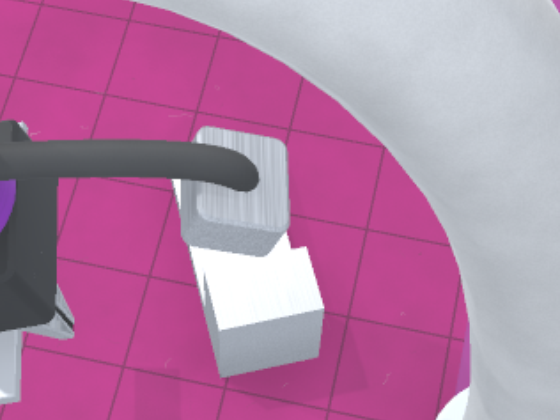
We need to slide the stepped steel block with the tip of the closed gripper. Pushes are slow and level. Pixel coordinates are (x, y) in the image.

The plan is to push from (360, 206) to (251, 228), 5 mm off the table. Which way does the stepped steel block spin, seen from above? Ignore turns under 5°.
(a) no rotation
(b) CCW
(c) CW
b
